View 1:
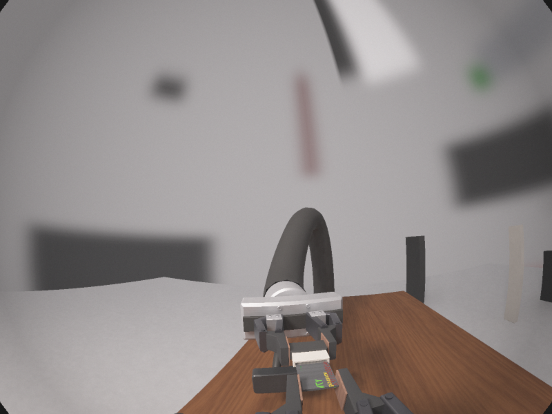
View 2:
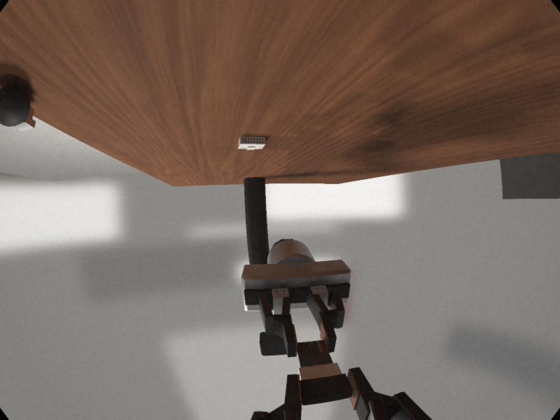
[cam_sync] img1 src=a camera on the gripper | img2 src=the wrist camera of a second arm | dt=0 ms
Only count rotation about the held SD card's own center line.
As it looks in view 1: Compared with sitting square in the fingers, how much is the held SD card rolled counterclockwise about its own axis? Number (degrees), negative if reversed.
0
